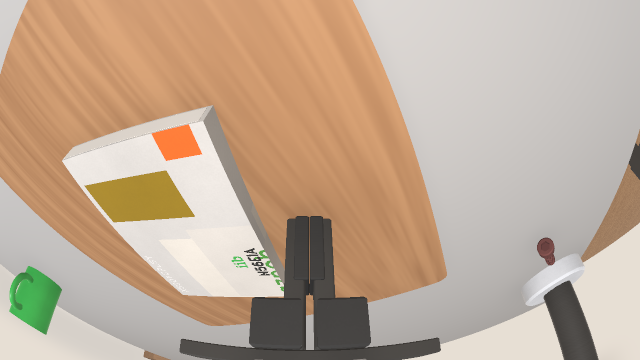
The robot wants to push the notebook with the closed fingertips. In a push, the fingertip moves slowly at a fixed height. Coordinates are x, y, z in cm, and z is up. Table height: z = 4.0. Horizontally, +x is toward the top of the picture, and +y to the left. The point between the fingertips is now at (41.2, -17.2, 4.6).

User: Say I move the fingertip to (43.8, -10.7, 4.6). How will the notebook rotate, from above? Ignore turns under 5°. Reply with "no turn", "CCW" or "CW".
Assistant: CCW
